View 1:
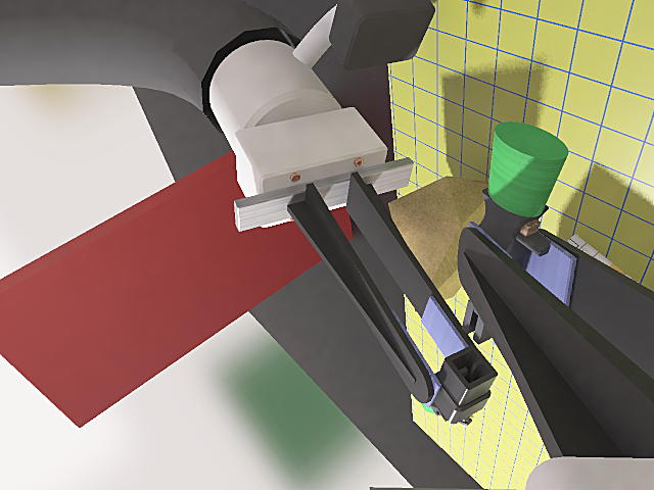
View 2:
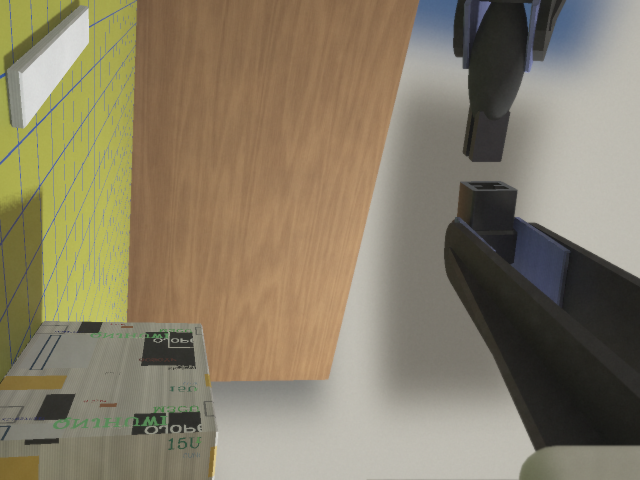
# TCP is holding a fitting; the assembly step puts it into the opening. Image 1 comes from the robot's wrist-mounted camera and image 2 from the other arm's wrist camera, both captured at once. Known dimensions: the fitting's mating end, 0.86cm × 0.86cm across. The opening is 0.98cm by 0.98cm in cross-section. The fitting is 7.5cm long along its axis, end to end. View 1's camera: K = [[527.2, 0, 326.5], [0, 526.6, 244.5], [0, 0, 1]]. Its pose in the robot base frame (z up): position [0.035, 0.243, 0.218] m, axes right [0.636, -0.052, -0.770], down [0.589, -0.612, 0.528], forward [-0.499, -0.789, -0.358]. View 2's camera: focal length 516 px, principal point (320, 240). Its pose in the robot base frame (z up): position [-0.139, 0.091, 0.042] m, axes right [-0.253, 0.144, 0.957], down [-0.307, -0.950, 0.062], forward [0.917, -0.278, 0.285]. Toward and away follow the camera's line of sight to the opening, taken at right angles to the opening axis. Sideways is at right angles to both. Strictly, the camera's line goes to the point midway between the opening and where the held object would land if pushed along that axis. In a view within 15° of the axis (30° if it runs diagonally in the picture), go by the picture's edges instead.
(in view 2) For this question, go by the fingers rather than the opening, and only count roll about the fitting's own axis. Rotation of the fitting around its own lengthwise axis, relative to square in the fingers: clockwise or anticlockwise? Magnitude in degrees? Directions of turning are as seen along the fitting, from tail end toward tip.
anticlockwise, 30 deg

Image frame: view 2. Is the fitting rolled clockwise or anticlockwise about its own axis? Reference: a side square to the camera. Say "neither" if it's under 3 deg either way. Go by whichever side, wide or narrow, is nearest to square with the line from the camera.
anticlockwise

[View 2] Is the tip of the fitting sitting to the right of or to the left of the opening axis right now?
left

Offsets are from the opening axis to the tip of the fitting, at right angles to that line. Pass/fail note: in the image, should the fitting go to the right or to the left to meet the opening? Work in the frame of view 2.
To the right

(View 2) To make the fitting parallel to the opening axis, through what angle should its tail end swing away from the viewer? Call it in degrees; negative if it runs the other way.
7

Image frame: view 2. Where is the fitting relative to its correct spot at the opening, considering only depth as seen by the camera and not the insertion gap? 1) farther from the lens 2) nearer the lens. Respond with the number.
2

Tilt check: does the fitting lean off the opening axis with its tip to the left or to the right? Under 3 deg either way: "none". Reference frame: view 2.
left

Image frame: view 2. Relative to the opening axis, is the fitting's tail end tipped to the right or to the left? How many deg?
right, 4 deg

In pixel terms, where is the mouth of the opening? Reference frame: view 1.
(471, 366)

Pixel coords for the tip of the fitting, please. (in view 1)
(479, 332)

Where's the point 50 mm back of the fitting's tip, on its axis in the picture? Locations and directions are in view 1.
(509, 217)

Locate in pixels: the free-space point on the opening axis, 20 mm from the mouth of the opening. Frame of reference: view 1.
(487, 334)

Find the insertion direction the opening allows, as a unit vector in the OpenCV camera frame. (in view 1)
[-0.06, 0.68, 0.73]

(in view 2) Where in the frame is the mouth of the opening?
(487, 185)

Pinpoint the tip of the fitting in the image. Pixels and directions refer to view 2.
(481, 157)

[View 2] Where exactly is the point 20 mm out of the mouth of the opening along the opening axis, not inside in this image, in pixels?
(495, 120)

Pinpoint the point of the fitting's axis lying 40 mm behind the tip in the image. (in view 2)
(506, 8)

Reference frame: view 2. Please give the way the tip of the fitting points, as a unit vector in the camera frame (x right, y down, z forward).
[-0.03, 0.90, 0.44]

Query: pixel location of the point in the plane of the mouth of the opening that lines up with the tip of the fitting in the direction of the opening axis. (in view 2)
(477, 190)

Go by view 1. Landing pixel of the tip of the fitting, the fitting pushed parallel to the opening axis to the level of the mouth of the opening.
(472, 347)
